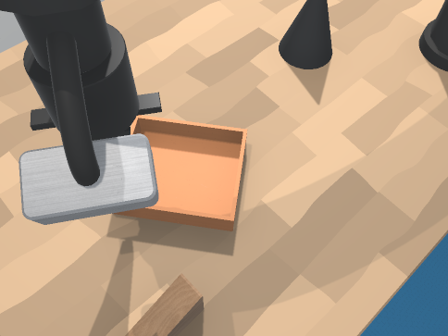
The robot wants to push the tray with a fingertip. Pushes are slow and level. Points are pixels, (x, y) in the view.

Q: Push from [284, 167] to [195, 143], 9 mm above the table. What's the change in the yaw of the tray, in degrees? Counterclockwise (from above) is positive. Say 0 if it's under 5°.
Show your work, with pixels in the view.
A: In the view, it goes mostly left.
The center of mass is at [182, 172].
The push's line passes above the center of mass.
Pushing left, above the center of mass, turns it counterclockwise.
Answer: 29
